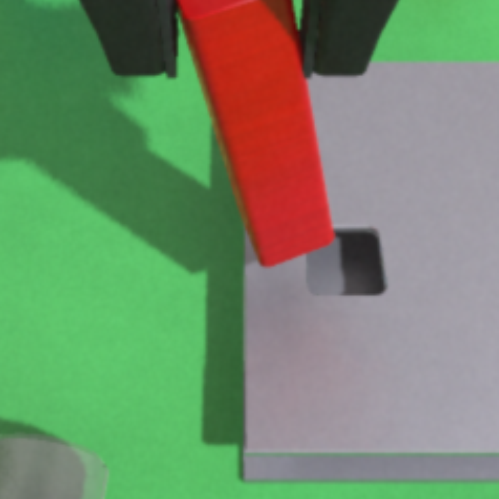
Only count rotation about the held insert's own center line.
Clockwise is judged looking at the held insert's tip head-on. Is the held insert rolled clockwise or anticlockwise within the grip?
Clockwise

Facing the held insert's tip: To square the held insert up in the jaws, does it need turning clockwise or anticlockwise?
Anticlockwise

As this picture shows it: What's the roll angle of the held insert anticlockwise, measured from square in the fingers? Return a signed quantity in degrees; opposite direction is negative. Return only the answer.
18

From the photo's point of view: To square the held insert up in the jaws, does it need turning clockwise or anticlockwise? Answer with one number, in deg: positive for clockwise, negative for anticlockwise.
18
